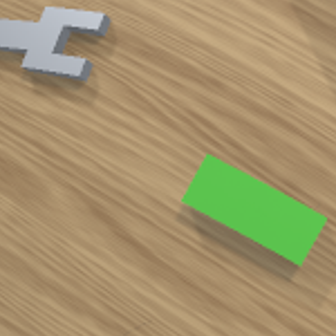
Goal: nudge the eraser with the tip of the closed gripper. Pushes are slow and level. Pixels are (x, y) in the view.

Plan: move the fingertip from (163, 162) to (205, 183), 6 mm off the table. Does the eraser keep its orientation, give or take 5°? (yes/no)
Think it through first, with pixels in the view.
In the view, it goes mostly right.
The center of mass is at (254, 209).
The push's line passes through the center of mass.
Pushing right, through the center of mass, slides it with almost no turn.
Answer: yes
